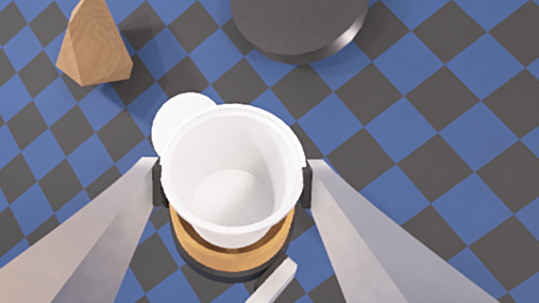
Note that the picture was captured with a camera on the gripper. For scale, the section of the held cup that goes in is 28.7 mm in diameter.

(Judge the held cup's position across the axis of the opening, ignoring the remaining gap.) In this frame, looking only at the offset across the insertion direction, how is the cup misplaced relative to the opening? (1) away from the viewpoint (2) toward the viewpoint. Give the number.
2
